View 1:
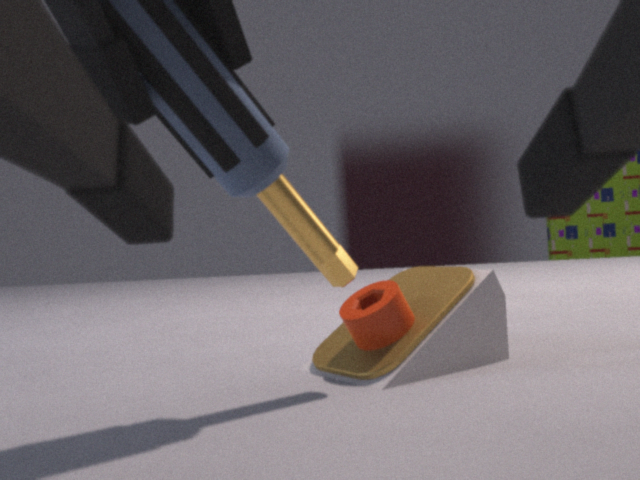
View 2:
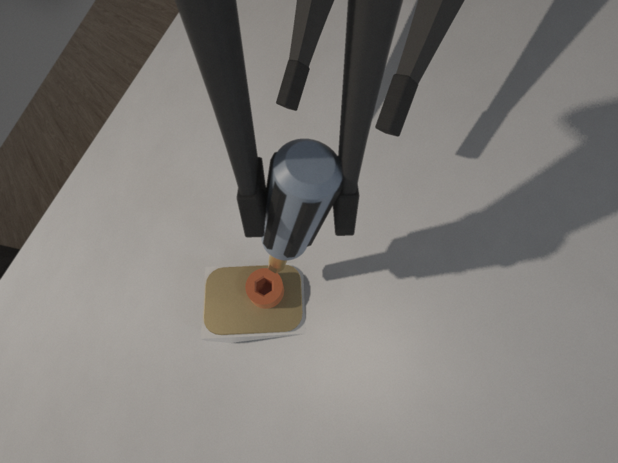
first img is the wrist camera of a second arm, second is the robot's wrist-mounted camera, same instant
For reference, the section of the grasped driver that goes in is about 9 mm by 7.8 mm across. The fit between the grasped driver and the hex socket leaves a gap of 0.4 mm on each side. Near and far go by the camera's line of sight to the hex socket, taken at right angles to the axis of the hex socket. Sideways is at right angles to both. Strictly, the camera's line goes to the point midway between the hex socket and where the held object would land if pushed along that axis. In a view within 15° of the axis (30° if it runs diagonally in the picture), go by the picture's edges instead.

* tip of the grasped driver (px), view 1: (346, 278)
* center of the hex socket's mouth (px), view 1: (368, 299)
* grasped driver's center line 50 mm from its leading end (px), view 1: (235, 143)
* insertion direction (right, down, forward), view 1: [0.47, 0.84, 0.29]
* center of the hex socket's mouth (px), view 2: (264, 285)
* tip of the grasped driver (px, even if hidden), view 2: (275, 265)
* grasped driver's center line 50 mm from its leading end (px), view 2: (288, 229)
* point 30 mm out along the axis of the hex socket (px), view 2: (256, 270)
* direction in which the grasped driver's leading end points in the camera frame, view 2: [-0.18, 0.37, 0.91]
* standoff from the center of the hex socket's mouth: 13 mm
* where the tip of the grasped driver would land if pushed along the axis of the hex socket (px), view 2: (277, 272)
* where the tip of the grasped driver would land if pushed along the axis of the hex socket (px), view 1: (367, 315)
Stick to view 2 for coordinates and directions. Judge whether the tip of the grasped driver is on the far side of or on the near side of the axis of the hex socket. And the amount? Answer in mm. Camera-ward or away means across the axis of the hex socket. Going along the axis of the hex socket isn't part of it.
far side, 4 mm
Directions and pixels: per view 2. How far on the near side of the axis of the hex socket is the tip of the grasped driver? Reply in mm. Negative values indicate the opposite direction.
-4
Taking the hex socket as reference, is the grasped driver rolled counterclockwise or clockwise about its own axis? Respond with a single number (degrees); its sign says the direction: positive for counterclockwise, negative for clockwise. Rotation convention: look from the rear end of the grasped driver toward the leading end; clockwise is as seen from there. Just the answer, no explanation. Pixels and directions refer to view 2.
-2
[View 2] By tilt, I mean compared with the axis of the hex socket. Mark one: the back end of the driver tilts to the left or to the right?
right
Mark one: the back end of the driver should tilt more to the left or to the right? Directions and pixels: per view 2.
left
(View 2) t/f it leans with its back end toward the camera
true
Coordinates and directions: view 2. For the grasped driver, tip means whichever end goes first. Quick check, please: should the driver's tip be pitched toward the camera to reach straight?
Yes
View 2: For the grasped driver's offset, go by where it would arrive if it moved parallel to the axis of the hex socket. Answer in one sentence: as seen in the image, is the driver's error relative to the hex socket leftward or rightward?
Its error is rightward.
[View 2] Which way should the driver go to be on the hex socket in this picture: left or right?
left
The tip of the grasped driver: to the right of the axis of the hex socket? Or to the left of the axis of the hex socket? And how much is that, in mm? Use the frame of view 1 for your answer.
left, 3 mm
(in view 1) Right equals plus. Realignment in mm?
3 mm
